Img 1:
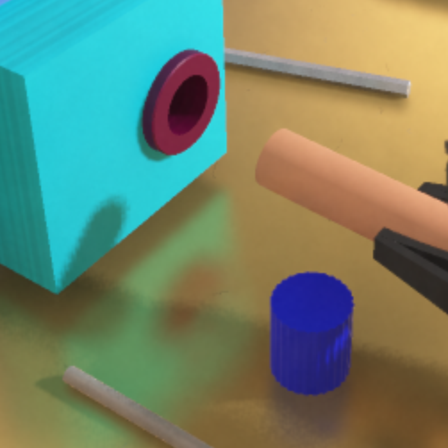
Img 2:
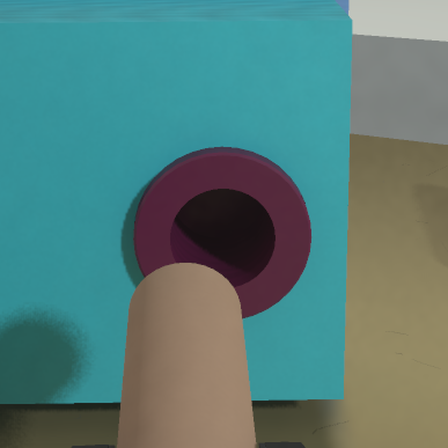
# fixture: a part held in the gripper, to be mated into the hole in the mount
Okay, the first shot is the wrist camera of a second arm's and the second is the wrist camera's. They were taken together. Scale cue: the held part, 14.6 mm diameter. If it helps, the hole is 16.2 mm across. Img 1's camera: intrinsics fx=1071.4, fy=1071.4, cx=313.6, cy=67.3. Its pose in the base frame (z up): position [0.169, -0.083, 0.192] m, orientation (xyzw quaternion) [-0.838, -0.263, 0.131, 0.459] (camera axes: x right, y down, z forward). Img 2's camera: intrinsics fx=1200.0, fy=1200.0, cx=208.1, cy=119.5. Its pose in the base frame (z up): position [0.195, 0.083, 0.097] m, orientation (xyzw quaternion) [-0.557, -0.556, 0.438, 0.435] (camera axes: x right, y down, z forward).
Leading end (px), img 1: (273,156)
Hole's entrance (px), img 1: (188,105)
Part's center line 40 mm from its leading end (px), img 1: (421,228)
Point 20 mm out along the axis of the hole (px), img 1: (252,131)
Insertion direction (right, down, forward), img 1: [-0.84, -0.31, 0.44]
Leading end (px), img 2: (184,314)
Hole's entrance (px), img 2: (222,239)
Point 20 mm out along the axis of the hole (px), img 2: (227,287)
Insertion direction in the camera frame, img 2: [-0.02, -0.24, 0.97]
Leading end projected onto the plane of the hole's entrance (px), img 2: (184,237)
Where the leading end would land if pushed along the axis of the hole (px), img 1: (173,114)
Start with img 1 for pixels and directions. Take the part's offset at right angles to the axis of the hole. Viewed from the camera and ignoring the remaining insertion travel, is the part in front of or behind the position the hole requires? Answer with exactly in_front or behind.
in_front
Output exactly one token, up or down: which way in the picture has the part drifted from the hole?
down
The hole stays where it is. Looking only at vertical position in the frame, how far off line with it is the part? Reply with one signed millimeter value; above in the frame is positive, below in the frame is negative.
-3.7 mm
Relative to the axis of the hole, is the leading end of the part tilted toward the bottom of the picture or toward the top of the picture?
Up
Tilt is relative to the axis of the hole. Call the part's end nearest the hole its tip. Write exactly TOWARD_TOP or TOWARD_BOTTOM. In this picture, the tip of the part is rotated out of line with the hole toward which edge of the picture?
TOWARD_TOP
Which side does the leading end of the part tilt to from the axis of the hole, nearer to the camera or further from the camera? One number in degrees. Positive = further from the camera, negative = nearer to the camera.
-2.6
